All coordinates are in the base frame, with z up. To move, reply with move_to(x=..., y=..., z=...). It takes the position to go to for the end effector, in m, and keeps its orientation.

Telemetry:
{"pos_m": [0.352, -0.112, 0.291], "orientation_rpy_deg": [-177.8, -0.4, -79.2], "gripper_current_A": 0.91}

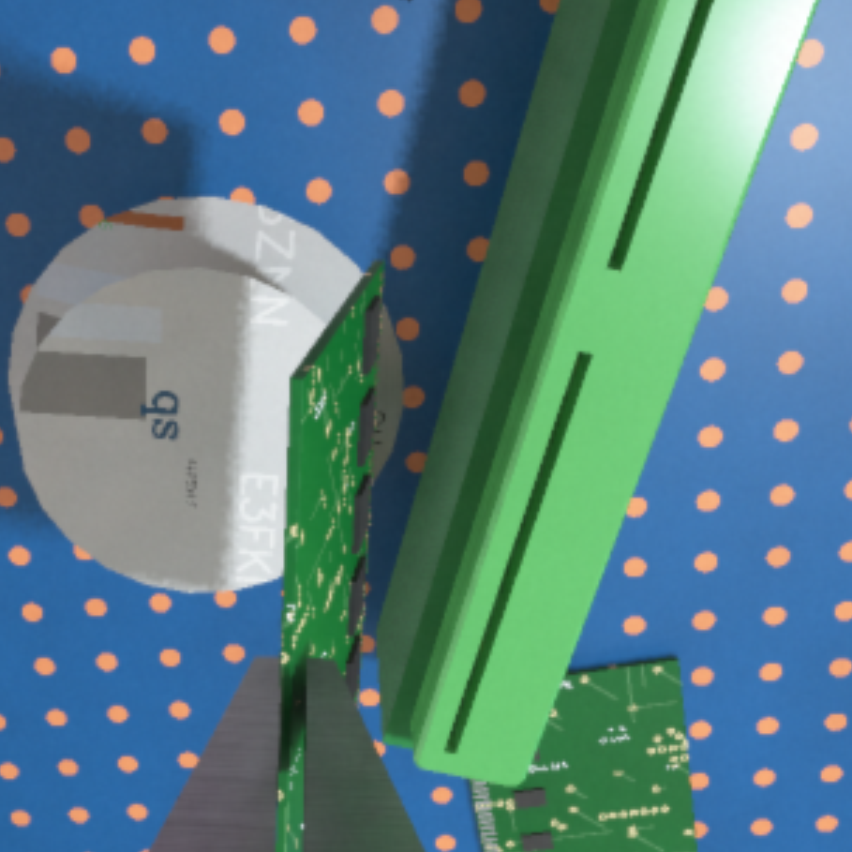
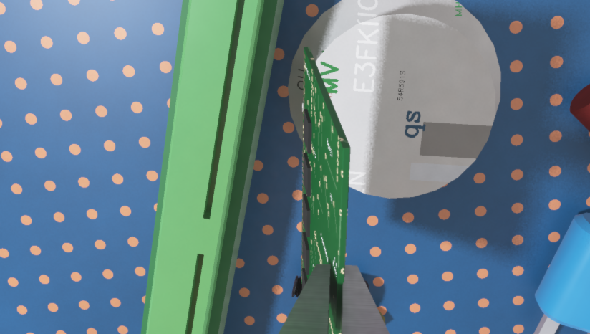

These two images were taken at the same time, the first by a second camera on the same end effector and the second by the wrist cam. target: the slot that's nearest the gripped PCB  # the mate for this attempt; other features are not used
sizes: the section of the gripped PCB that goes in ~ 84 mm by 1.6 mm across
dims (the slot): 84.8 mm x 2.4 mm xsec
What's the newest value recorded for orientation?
[-177.8, -0.4, -79.2]
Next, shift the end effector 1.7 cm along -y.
move_to(x=0.352, y=-0.129, z=0.291)
